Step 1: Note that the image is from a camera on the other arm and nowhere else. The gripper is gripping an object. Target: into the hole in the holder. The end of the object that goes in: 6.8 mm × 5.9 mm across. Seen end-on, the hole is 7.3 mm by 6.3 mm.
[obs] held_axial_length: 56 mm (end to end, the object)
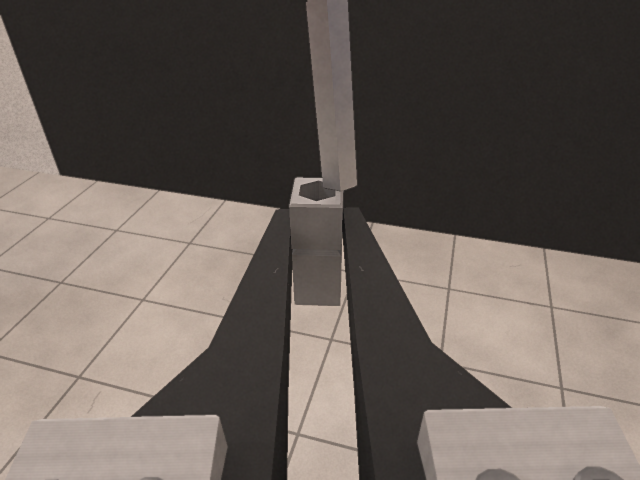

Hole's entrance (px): (317, 190)
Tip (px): (339, 183)
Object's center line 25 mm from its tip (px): (328, 32)
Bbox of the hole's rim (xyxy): [298, 181, 335, 200]
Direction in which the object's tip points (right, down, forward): [0.09, 0.83, 0.55]
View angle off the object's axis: 63°
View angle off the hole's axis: 60°
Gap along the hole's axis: 0.4 mm
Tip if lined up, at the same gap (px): (317, 188)
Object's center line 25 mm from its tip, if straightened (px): (342, 33)

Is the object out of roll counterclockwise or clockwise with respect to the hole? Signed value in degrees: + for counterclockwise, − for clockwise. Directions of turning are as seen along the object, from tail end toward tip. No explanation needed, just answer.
4

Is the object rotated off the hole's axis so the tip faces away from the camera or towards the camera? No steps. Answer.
Towards

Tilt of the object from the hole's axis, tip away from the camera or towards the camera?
Towards

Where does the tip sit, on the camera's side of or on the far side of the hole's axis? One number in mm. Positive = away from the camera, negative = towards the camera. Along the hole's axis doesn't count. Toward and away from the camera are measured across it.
1.7

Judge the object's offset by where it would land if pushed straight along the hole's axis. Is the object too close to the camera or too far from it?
Too far

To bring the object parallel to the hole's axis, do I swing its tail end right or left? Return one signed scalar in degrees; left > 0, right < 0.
-4

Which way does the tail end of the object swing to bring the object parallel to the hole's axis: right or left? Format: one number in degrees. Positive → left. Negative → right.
-4
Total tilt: 5°
